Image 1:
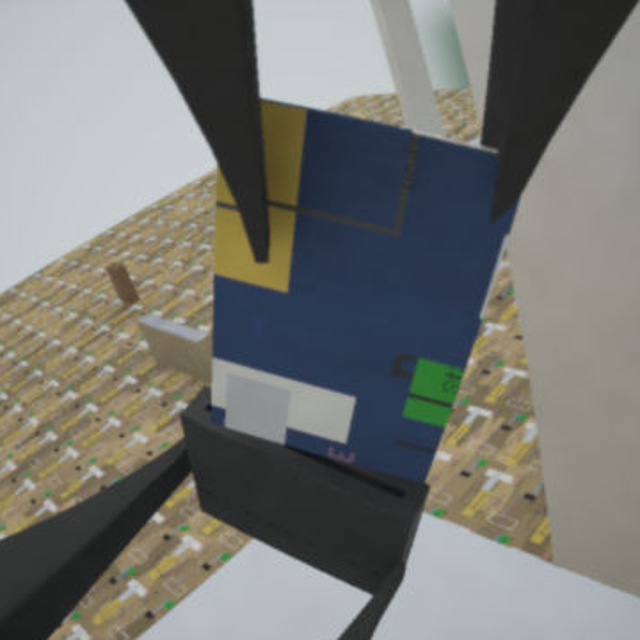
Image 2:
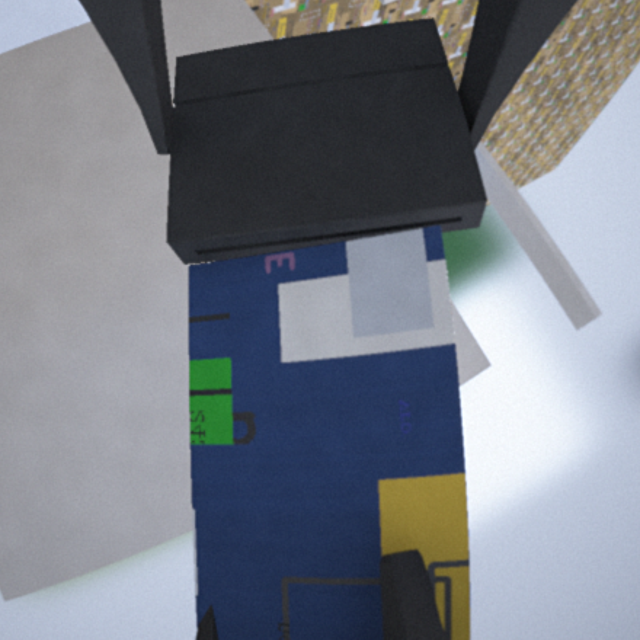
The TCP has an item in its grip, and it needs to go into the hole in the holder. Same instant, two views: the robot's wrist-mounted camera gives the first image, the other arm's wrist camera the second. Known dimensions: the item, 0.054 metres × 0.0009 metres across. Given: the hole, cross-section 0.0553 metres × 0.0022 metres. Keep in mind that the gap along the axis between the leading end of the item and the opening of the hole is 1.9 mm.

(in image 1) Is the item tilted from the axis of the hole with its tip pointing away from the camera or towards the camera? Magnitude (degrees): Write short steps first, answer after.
If it were straight, the item would be seen about 33° from end-on
It's seen about 39° from end-on
Its back end leans 39 - 33 = 6° away from the camera, so its tip points towards the camera
So: towards, 6°
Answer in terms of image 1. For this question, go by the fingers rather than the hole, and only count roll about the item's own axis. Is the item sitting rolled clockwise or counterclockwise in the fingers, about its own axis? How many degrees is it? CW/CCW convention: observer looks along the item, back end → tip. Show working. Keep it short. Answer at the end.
Across its tip, its midline runs from (217,423) to (419,481)
Square in the fingers, that would run from (210,447) to (420,456)
So it's rolled about 17° clockwise
So: clockwise, 17°
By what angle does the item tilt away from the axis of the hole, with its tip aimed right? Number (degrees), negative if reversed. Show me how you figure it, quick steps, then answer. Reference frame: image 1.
Tip at (316,453)
50 mm back along its center line: (344,290)
If it were straight, that would be at (322,306)
The difference has a component of 22.1 px right
At about 5.24 px/mm, that's 22.1 / 5.24 = 4.2 mm
Its back end leans asin(4.2 / 50) = 5° that way, so its tip points left
So: -5
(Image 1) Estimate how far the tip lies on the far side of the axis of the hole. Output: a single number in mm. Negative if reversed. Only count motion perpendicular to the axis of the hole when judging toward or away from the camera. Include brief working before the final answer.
Image 1: tip at (316,453), hole at (301,449)
Image 2: tip at (307,247), hole at (328,236)
Let g be the gap along the axis, d the offset away from image 1's camera, and s the offset to the right in image 1
s ≈ 3.9 mm
In image 1 it looks -0.7 mm out along the axis: 0.55 g + 0.84 d - 0.02 s = -0.7
In image 2 it looks 1.8 mm out along the axis: 0.9 g + 0.38 d + 0.21 s = 1.8
Solving: g = 1.9 mm, d = -2.0 mm
So: -2.0
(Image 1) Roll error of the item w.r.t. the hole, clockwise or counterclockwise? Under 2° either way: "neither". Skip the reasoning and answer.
counterclockwise
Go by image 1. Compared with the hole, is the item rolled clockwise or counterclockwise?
counterclockwise
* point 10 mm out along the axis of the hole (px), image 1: (301,426)
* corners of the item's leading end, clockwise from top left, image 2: (194,264), (433,226), (433,227), (196,265)
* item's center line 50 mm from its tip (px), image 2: (320,501)
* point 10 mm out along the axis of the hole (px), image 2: (332,282)
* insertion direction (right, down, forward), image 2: [-0.04, -0.87, 0.49]
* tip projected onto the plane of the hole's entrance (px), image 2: (306,239)
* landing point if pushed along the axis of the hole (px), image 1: (316,457)
